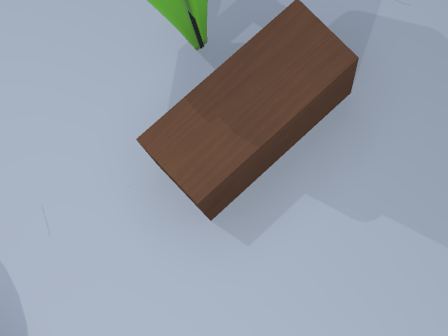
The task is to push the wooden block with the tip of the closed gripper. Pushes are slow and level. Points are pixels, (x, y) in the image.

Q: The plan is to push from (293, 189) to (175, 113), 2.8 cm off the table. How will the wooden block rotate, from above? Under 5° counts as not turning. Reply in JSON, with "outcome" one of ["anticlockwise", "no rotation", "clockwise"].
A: {"outcome": "clockwise"}
